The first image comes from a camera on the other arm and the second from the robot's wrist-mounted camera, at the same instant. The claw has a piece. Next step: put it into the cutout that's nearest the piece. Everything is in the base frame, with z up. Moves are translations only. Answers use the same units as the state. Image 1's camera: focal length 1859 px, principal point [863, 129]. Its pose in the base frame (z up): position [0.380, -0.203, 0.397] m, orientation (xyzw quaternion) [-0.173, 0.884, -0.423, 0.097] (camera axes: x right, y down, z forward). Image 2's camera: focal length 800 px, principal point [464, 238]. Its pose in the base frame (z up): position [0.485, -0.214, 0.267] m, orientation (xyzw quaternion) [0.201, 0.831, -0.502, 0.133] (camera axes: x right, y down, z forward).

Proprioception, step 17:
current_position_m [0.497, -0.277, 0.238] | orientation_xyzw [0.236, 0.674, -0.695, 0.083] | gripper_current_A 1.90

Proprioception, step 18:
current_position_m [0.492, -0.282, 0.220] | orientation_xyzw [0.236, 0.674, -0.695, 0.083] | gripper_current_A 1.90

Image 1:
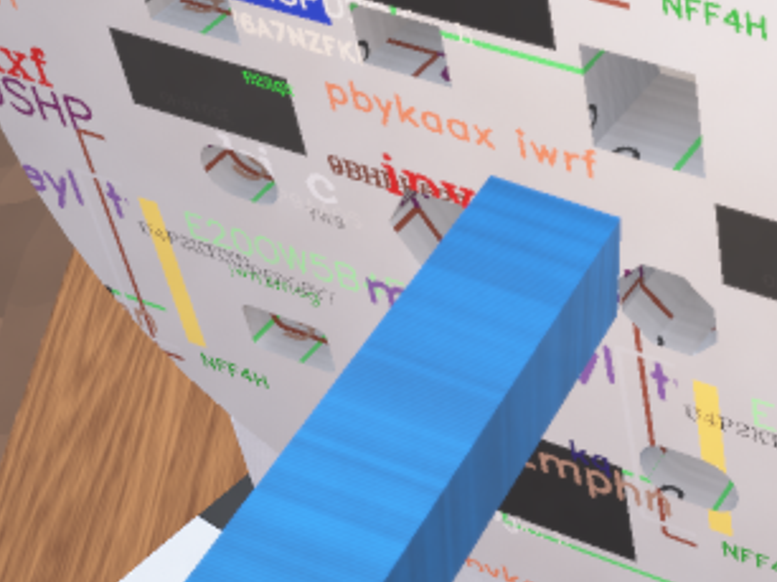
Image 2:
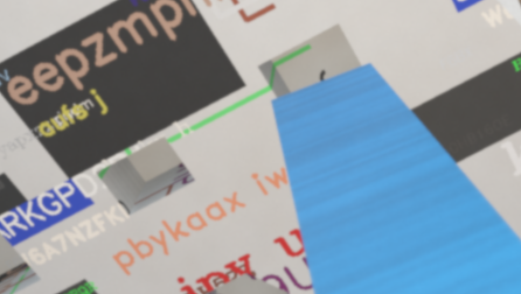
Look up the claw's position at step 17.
[0.497, -0.277, 0.238]
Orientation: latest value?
[0.236, 0.674, -0.695, 0.083]
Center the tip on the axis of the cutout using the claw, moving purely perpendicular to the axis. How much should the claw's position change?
[0.002, 0.000, 0.002]
